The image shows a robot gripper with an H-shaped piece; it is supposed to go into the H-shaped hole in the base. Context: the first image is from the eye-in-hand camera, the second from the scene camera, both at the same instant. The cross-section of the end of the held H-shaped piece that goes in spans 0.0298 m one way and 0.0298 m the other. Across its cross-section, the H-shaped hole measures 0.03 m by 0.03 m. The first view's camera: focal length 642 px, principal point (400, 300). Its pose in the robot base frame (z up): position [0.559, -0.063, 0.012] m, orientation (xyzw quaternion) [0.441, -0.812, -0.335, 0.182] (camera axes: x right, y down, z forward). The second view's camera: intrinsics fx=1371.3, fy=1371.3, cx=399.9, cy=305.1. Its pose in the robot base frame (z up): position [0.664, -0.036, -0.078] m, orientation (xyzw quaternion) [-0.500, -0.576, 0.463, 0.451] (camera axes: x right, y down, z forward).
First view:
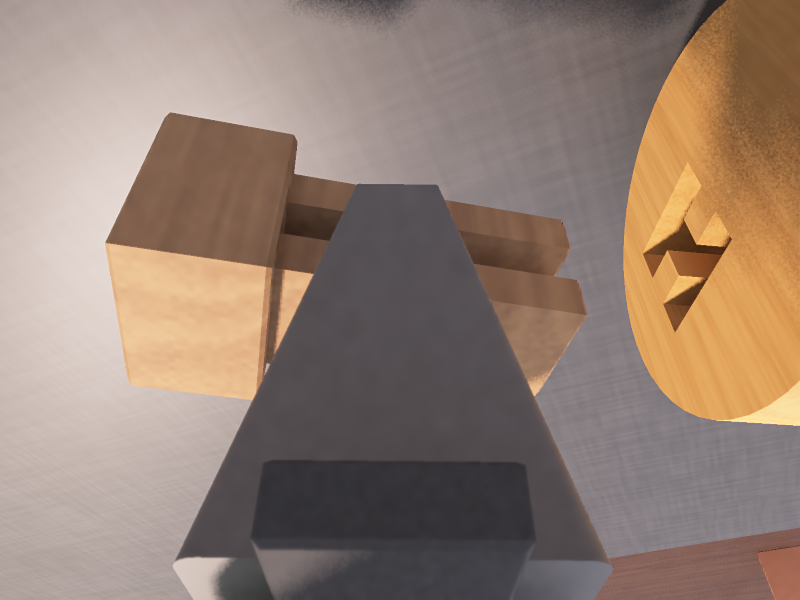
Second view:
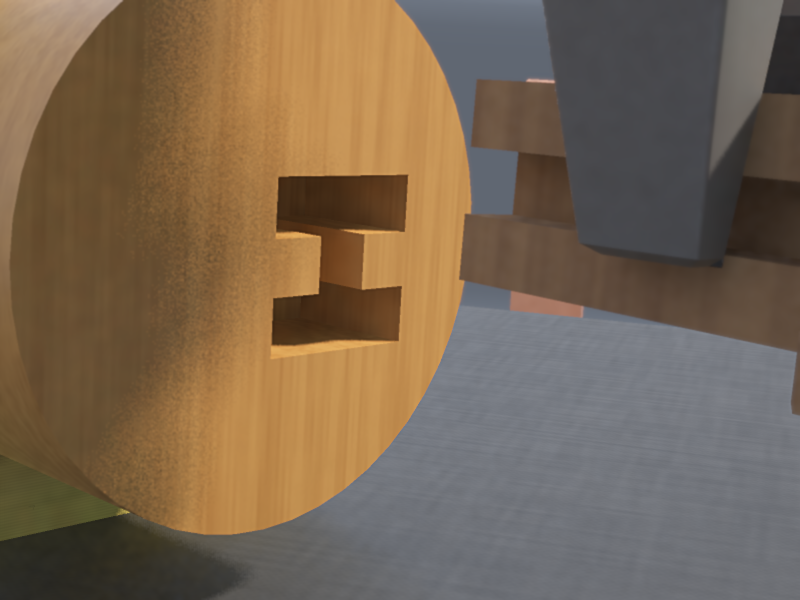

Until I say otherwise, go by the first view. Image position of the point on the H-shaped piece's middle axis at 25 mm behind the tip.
(448, 294)
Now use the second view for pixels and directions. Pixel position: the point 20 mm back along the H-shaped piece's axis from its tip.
(630, 195)
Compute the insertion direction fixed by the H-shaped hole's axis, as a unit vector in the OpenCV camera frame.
[-0.71, -0.15, 0.69]
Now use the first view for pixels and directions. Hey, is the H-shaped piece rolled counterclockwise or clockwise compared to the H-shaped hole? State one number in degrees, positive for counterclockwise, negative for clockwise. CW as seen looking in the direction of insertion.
-2
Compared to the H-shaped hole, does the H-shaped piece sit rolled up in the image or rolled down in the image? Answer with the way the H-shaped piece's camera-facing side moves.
down
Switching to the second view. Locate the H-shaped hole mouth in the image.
(341, 263)
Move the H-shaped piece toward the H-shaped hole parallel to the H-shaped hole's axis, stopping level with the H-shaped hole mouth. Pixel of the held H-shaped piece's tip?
(382, 164)
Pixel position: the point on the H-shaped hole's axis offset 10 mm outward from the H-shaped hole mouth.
(383, 271)
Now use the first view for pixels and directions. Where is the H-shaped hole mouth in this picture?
(681, 247)
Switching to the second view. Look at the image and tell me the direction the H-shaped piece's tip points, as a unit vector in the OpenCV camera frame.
[-0.64, -0.16, 0.75]
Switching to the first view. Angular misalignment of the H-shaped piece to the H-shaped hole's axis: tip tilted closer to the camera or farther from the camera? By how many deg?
4° farther
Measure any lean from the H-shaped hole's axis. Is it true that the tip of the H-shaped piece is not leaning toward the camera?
Yes
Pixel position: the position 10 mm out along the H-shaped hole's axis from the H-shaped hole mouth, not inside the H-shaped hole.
(642, 244)
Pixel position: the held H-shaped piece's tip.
(552, 309)
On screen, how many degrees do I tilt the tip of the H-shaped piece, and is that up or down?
4°, up
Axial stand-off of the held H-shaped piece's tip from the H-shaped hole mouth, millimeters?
33 mm
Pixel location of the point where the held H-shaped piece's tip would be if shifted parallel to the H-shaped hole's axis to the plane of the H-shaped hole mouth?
(688, 320)
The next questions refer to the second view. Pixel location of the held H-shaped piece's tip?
(532, 182)
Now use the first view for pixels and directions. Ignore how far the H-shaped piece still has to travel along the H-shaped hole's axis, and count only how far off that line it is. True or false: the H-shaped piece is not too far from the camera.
True
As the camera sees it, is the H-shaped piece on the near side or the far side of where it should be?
the near side
